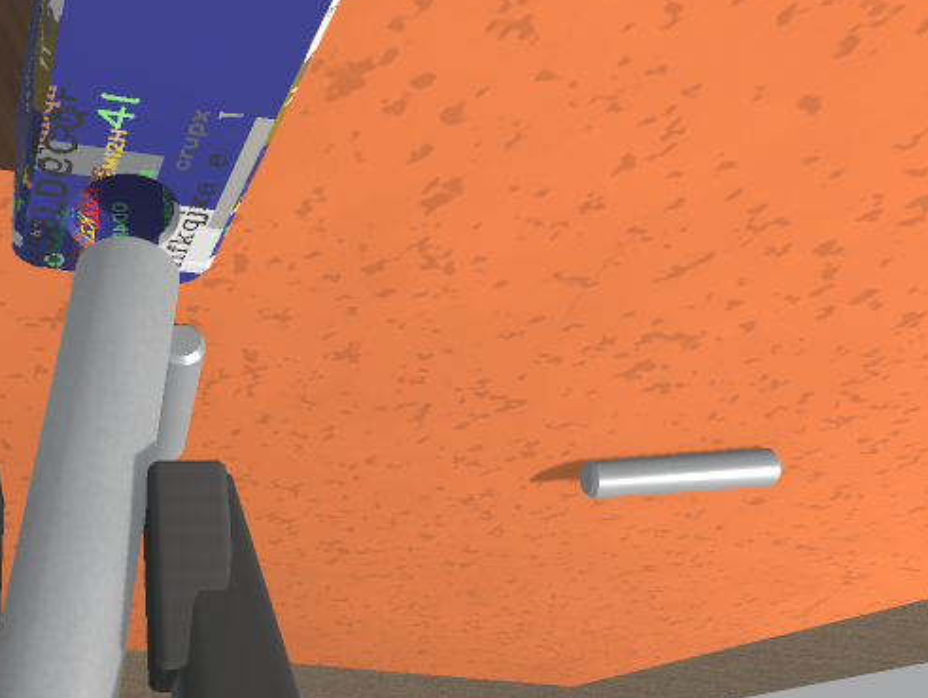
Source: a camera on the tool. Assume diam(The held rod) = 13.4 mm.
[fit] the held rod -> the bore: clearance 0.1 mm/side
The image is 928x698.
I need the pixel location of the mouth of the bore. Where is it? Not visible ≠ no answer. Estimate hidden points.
(122, 217)
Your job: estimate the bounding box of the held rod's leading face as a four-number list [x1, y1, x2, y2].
[91, 236, 168, 291]
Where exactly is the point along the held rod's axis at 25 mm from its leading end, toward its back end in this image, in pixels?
(99, 429)
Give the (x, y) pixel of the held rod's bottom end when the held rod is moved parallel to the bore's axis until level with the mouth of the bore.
(128, 218)
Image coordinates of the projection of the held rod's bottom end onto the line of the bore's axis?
(124, 263)
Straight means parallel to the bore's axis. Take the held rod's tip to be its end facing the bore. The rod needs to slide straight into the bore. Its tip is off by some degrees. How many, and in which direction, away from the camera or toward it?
3 degrees, away from the camera.
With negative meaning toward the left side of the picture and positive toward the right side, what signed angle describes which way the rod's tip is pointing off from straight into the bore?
+9°
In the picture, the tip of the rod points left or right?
right
